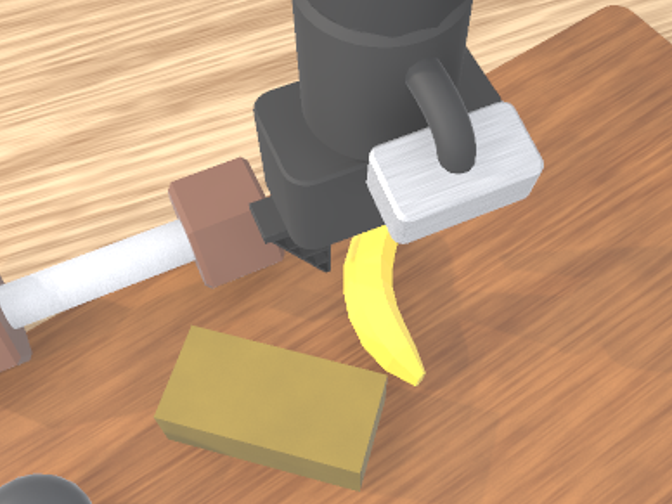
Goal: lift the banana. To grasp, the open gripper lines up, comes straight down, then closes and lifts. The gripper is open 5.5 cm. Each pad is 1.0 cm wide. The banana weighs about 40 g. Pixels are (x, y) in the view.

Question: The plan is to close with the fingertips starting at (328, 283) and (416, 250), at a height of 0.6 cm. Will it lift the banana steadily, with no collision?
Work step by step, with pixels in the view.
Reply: Way in: clear.
The fingers overlap it by 1.8 cm from their tips.
Width at the pads: 3.7 cm
Once gripped, the pads press on it about 5° from head-on.
Weight: about 40 g
Center of mass: (377, 289), 1.7 cm horizontally from the middle of where it's gripped
The pads can hold that.
Answer: Yes.
